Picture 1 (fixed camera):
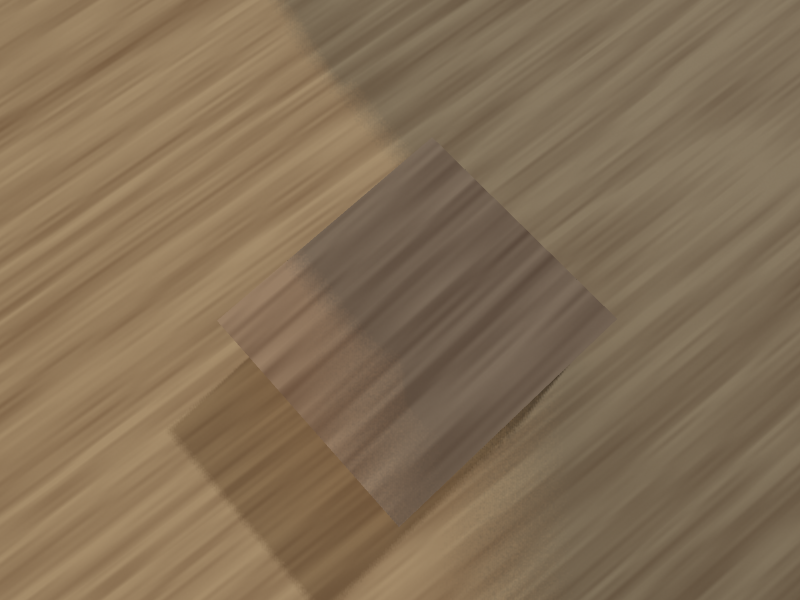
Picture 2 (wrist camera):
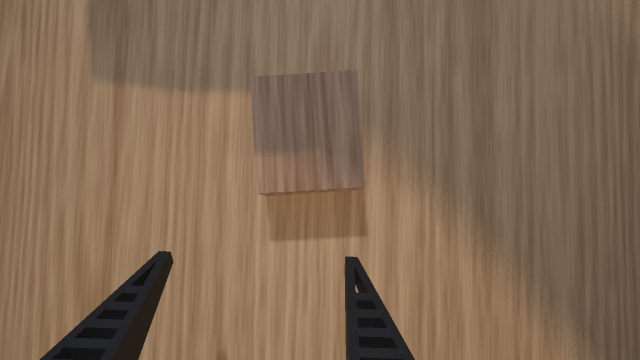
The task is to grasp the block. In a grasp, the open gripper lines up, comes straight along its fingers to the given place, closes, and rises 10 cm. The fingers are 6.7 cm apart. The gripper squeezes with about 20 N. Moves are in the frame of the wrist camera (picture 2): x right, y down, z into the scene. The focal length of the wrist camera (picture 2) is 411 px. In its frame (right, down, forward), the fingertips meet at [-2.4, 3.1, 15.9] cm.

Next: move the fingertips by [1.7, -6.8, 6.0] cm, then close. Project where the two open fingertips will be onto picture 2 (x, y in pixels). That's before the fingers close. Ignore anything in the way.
[243, 107] and [369, 110]

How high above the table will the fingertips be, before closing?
2.6 cm

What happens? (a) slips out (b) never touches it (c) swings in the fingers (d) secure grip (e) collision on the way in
d
